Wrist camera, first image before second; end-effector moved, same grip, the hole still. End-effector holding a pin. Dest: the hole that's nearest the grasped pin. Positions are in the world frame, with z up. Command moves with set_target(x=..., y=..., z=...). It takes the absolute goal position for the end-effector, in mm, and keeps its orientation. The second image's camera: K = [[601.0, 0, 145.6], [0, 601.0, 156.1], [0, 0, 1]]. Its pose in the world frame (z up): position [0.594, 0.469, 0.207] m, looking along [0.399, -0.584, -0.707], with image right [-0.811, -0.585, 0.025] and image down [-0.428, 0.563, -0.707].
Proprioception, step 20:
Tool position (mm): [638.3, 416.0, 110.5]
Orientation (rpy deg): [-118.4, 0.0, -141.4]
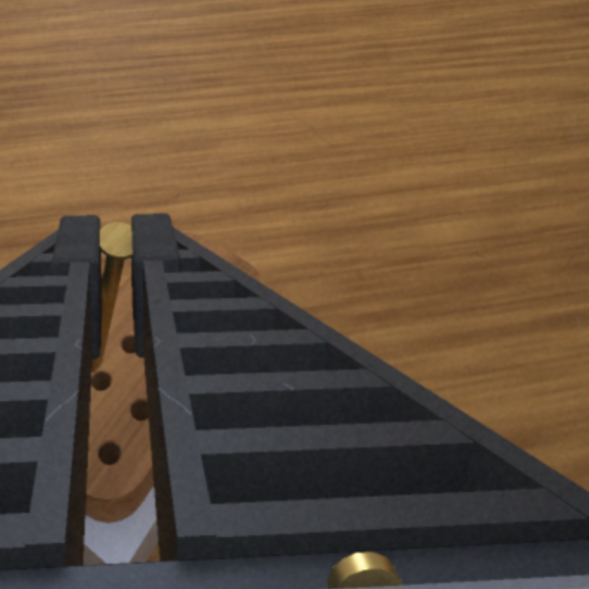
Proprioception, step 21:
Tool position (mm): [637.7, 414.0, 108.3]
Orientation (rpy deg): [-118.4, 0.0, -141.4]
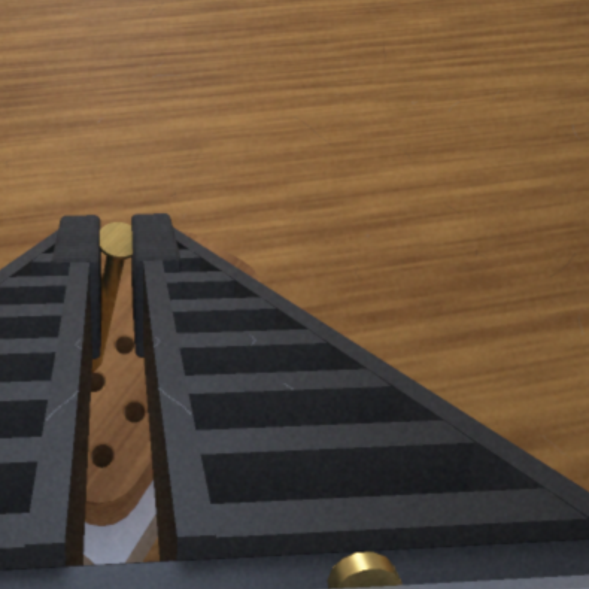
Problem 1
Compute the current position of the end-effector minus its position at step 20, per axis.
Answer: [-0.6, -2.0, -2.2]
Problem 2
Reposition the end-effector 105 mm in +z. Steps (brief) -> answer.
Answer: Now at [637.7, 414.0, 108.3]
Move by [0.0, 0.0, 105.0]
x: 637.7 + 0.0 = 637.7
y: 414.0 + 0.0 = 414.0
z: 108.3 + 105.0 = 213.3
=> set_target(x=637.7, y=414.0, z=213.3)
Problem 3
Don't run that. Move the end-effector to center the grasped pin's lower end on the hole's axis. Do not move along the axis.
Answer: set_target(x=639.3, y=411.9, z=108.3)
